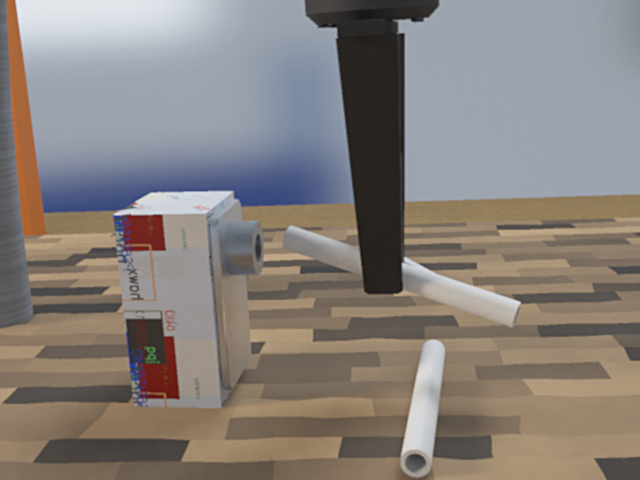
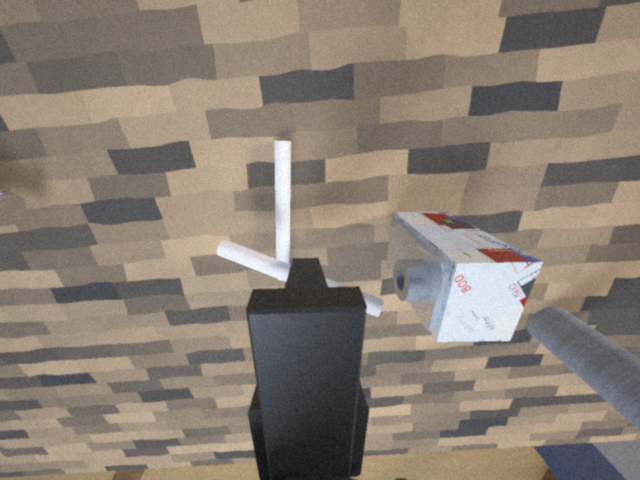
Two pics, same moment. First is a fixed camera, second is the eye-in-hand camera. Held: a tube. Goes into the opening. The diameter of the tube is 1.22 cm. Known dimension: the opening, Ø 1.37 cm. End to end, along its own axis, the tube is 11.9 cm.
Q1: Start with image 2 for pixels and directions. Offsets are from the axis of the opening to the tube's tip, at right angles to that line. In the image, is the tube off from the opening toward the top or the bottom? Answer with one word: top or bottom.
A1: bottom

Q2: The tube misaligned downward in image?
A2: Yes

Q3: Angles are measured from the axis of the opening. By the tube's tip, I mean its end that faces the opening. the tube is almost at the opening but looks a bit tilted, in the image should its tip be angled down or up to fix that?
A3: its tip should be angled up.

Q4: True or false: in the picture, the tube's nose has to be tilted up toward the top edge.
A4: True

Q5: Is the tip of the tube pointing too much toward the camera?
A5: Yes

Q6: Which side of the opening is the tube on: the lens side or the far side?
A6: the far side
